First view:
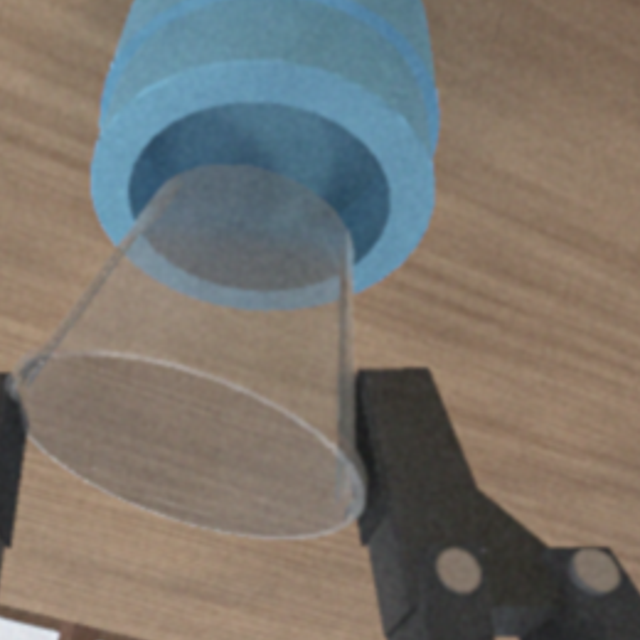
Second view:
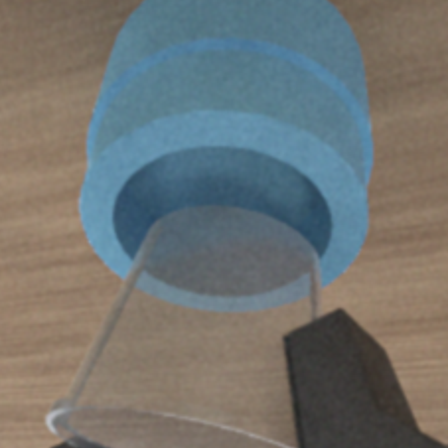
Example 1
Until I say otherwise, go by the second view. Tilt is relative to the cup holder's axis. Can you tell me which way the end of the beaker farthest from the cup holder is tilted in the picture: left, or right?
Left
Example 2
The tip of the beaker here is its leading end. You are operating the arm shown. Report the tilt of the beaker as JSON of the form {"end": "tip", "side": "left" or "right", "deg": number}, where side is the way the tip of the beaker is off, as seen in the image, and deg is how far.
{"end": "tip", "side": "right", "deg": 6}
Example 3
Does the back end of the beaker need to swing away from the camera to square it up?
No
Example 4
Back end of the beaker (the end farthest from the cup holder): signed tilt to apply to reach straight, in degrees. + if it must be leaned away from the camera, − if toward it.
-7°
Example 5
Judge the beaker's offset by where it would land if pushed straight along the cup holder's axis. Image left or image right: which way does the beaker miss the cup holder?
Image right
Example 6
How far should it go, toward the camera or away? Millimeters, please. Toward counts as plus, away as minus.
+4.2 mm
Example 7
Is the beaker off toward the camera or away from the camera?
away from the camera
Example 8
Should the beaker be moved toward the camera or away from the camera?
toward the camera
